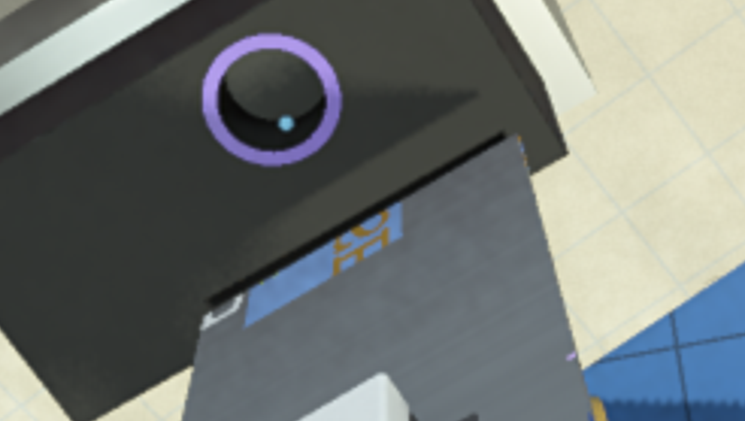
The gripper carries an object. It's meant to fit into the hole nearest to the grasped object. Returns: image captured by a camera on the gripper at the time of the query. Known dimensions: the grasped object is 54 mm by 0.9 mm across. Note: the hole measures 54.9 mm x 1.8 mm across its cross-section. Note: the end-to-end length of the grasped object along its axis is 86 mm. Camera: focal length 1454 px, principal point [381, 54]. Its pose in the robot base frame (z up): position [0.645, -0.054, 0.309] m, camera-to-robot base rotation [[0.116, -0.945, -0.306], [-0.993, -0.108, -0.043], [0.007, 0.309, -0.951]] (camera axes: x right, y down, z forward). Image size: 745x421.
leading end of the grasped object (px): [358, 228]
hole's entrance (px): [354, 223]
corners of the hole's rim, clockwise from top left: [209, 299], [499, 135], [505, 144], [216, 308]
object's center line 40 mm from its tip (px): [356, 372]
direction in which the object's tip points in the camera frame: [-0.01, -0.31, 0.95]
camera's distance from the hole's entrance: 23.1 cm
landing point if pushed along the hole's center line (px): [359, 182]
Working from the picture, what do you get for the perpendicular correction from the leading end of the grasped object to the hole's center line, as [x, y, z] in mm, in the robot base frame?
[-7.0, 0.0, 0.0]
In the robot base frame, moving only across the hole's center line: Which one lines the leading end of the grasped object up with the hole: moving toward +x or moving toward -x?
-x
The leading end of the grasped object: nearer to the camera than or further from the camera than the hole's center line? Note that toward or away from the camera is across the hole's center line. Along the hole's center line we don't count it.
nearer
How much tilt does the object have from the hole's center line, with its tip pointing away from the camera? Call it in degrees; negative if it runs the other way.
0
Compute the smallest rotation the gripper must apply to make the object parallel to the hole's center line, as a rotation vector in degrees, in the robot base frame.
[0, 0, 0]
